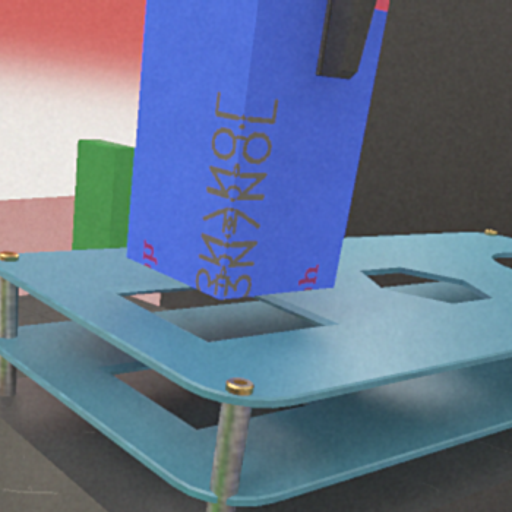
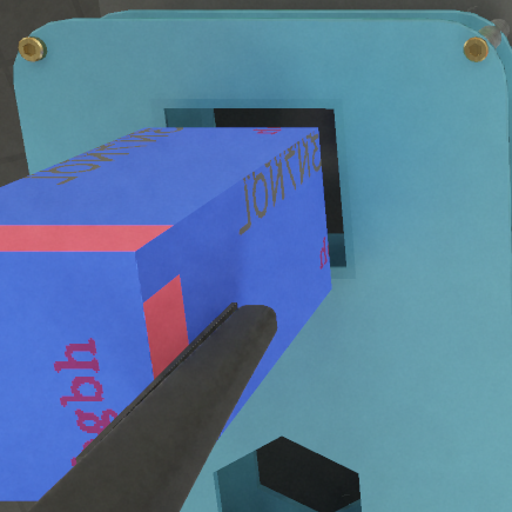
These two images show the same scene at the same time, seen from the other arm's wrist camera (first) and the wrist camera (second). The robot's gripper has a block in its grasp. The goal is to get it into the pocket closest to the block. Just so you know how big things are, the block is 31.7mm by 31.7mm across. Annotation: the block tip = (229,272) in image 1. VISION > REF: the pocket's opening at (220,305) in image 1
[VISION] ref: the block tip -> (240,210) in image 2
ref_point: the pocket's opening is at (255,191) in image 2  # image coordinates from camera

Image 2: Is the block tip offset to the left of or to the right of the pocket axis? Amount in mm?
0 mm
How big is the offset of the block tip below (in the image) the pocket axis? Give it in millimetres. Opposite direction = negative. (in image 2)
1
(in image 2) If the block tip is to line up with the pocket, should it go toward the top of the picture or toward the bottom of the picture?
Up
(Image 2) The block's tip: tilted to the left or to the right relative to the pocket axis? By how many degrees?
0°
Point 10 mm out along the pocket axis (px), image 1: (226,259)
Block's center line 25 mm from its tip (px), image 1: (246,149)
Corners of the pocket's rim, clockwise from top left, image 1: (115,289), (229,280), (326,322), (208,338)
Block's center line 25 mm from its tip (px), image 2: (172,262)
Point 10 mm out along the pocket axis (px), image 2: (233,208)
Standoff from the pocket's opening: 7 mm
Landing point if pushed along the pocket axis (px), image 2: (256,198)
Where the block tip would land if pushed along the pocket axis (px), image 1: (225,305)
